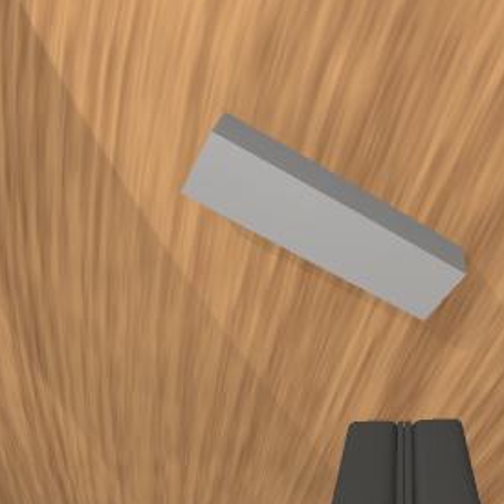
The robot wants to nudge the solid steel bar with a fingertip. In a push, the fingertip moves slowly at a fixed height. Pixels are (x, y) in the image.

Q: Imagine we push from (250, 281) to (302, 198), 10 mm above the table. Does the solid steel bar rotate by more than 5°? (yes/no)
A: yes
